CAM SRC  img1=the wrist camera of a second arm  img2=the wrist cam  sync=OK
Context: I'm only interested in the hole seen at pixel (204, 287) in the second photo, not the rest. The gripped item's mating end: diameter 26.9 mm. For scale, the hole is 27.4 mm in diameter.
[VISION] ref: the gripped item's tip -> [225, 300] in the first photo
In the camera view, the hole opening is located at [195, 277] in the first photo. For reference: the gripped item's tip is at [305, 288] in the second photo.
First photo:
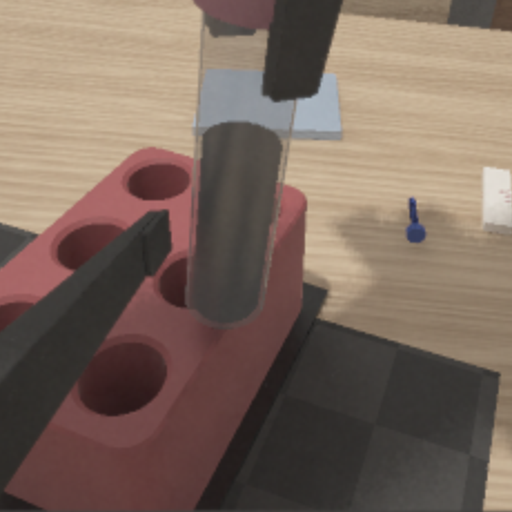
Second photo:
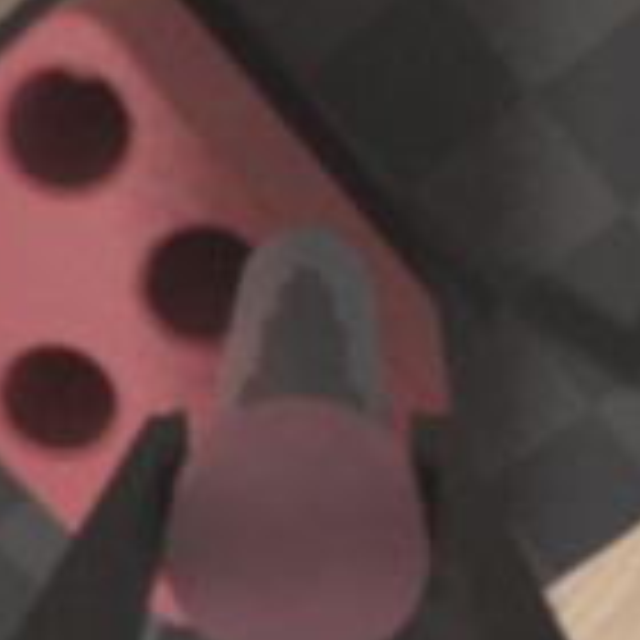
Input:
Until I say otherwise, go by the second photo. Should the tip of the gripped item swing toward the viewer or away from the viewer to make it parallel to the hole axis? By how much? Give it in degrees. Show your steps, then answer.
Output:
If it were straight, the gripped item would be seen about 22° from end-on
It's seen about 15° from end-on
Its back end leans 22 - 15 = 7° toward the viewer, so its tip points away from the viewer
So: Toward, 7 degrees
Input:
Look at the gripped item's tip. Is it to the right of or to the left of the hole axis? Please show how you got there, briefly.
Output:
Tip at [305, 288], hole at [204, 287]
Gap along the axis ≈ 7.6 mm
Pushed straight in, it lands at [306, 275]
Its miss has a component of 97.4 px to the right
Scale that way ≈ 4.64 px/mm
Offset = 97.4 / 4.64 = 21.0 mm
So: Right
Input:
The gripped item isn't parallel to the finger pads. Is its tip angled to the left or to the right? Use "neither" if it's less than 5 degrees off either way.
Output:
neither
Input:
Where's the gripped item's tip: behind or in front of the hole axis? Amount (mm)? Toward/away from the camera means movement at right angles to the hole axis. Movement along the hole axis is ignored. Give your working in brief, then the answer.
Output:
The second photo: tip at [305, 288], hole at [204, 287]
The first photo: tip at [225, 300], hole at [195, 277]
Let g be the gap along the axis, d the offset away from the second photo's camera, and s the offset to the right in the second photo
s ≈ 21.0 mm
In the second photo it looks -5.6 mm out along the axis: 0.39 g + 0.92 d - 0.09 s = -5.6
In the first photo it looks -9.6 mm out along the axis: 0.68 g - 0.06 d - 0.73 s = -9.6
Solving: g = 7.8 mm, d = -7.3 mm
So: In front, 7.3 mm
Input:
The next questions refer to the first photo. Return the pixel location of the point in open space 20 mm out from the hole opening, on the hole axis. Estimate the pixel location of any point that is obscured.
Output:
[191, 239]
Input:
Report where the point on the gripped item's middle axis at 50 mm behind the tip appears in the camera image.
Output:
[237, 189]
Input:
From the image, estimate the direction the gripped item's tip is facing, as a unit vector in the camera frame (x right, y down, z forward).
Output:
[-0.20, 0.79, 0.57]
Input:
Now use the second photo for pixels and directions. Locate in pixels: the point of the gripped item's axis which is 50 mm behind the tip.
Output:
[302, 366]
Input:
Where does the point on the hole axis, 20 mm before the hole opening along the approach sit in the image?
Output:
[194, 324]
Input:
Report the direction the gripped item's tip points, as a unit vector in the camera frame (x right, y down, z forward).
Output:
[0.00, -0.31, 0.95]
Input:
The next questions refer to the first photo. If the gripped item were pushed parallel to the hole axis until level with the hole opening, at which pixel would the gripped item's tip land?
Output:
[226, 314]
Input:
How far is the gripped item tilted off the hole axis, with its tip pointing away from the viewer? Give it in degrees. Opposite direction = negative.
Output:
-1
